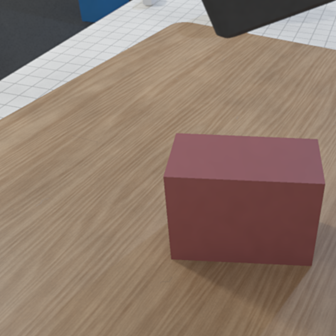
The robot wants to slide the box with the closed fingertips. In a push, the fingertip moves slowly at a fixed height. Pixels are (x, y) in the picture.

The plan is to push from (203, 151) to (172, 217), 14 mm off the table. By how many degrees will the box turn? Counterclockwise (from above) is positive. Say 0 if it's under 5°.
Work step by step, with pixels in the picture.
In the picture, it goes mostly down.
The center of mass is at (243, 199). Projected to the push's height, it's at (243, 213).
The push's line passes left of the center of mass.
Pushing down, left of the center of mass, turns it counterclockwise.
Answer: 40
